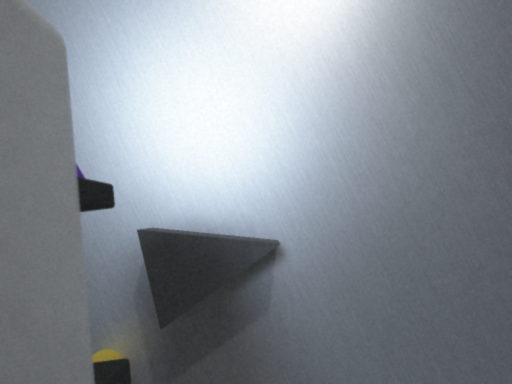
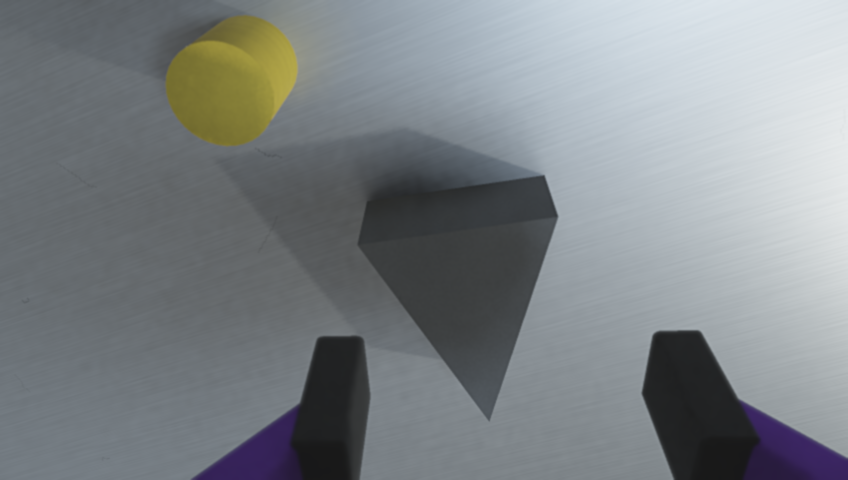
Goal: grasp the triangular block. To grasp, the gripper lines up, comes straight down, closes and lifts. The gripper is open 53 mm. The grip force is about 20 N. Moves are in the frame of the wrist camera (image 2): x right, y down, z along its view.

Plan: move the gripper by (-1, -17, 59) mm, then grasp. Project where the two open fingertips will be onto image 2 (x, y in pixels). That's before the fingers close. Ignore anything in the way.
(382, 267) and (568, 263)

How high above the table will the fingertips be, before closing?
16 mm

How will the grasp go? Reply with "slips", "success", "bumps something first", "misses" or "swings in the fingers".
bumps something first
